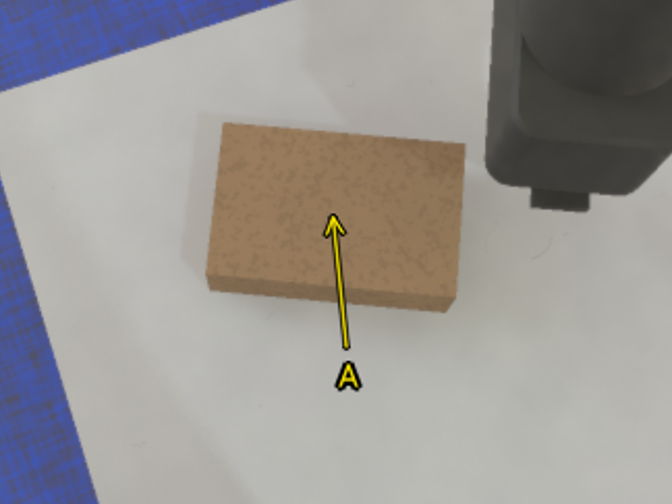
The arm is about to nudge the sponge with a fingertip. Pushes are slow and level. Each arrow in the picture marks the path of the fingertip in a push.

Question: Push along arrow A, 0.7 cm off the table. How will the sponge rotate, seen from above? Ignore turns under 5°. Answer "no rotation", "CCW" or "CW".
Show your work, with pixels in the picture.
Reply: The push goes from (346, 347) to (333, 217).
In the picture, it goes mostly up.
The center of mass is at (335, 218). Projected to the push's height, it's at (334, 223).
The push's line passes through the center of mass.
Pushing up, through the center of mass, slides it with almost no turn.
Answer: no rotation
